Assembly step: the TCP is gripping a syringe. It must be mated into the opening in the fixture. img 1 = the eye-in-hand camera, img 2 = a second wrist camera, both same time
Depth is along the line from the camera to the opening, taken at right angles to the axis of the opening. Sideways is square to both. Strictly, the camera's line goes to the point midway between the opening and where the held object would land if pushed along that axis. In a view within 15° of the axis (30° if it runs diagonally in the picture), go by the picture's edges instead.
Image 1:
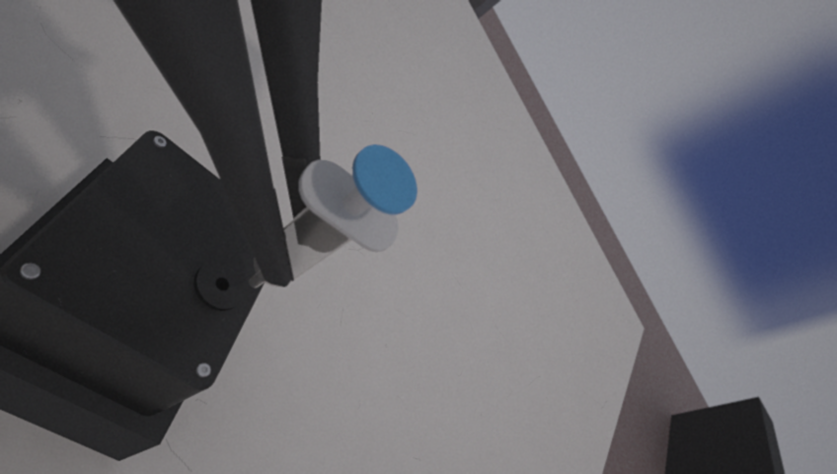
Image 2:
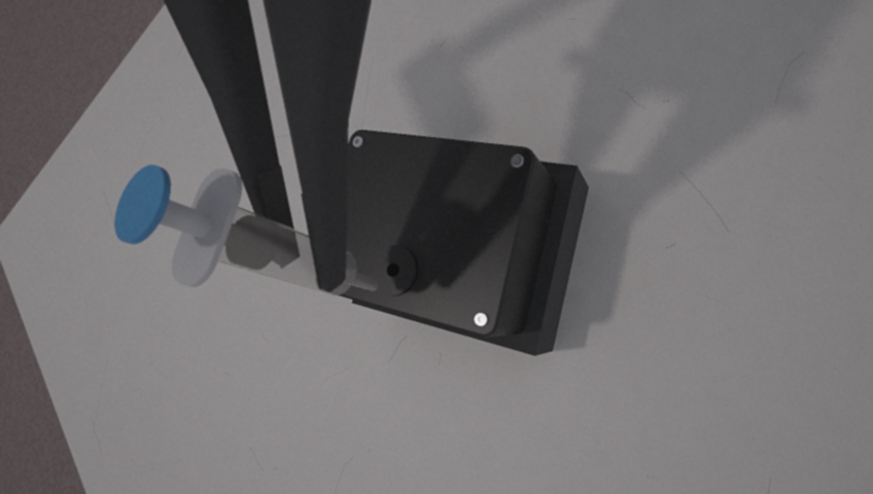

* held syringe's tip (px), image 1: (254, 282)
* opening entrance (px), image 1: (222, 284)
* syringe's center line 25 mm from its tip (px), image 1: (286, 257)
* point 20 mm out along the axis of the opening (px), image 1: (254, 261)
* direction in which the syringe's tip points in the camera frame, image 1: [-0.62, 0.37, 0.69]
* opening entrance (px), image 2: (392, 270)
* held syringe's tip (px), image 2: (374, 285)
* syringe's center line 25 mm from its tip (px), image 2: (321, 266)
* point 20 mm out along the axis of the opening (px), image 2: (362, 264)
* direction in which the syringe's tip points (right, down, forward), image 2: [0.51, 0.28, 0.81]
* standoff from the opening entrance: 11 mm
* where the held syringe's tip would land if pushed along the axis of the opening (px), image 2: (389, 287)
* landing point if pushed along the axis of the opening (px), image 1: (237, 293)
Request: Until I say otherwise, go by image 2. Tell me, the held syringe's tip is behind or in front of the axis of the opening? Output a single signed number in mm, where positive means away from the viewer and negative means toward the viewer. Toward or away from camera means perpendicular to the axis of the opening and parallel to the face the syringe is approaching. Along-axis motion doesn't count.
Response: 0
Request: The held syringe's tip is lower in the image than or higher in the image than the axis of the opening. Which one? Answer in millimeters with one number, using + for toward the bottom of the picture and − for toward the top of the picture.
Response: 6
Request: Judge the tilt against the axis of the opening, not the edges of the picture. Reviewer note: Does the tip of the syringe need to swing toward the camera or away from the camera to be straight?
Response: The tip needs to swing 8.9° away from the camera.
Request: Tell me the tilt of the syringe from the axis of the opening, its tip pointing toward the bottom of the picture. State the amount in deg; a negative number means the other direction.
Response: 7.4
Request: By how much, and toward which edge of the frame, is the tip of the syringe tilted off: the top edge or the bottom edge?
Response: 7.4° toward the bottom edge
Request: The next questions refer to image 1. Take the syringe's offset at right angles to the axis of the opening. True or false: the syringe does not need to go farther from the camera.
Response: True
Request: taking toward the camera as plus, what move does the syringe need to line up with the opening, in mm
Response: +3 mm
